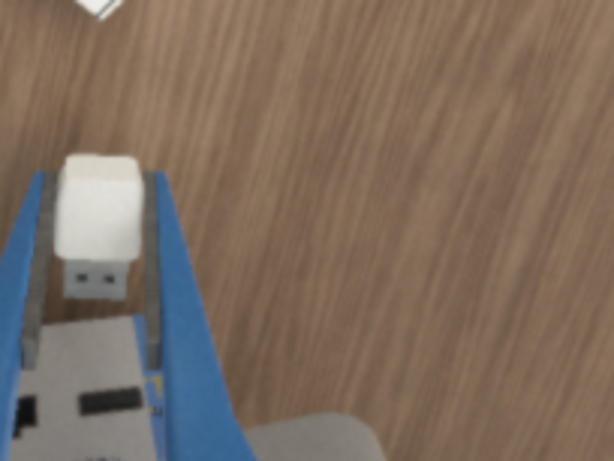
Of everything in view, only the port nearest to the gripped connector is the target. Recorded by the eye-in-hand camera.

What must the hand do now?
Swing the gripped connector's rear end 4 deg left and 10 deg away from the camera, pivoting on its tip. Roll it 7 deg counterclockwise, as seen from its rear end. Move the gripped connector 2 mm right and 2 mm toward the camera. Then push it straight in.

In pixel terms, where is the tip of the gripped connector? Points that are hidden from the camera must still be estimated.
[94, 289]

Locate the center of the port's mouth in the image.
[110, 401]

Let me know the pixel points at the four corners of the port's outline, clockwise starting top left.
[78, 394], [140, 387], [143, 407], [80, 415]

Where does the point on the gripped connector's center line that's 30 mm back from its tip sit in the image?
[101, 173]

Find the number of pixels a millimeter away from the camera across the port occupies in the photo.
4.0

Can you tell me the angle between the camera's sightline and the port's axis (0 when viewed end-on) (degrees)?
44 deg

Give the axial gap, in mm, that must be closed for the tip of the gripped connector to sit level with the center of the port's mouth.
26 mm

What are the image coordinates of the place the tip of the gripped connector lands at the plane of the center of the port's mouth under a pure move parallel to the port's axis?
[99, 395]

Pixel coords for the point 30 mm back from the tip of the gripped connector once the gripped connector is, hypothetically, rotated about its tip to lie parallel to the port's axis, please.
[89, 156]

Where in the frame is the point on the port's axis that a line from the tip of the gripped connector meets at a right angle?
[106, 294]
